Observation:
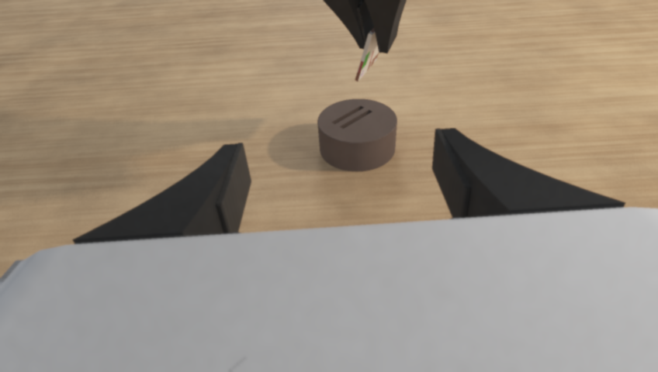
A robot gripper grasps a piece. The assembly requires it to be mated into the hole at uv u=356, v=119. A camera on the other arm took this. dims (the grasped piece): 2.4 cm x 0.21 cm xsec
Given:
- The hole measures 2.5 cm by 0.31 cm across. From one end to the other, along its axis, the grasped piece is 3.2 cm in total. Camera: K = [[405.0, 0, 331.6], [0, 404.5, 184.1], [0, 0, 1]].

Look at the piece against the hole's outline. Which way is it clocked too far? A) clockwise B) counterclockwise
B
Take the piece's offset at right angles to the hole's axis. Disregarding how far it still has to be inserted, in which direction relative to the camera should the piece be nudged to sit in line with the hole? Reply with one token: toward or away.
toward
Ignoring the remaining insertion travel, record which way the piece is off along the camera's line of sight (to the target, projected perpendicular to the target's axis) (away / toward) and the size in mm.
Away, 14.6 mm
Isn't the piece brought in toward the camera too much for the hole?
No
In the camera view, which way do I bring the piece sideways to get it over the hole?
To the left
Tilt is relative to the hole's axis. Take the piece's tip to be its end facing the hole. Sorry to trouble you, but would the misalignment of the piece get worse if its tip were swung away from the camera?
Yes
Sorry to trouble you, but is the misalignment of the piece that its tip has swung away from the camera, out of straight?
Yes
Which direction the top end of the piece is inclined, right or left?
It is inclined to the right.
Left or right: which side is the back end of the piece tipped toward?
Right
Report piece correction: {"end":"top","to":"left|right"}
{"end":"top","to":"left"}
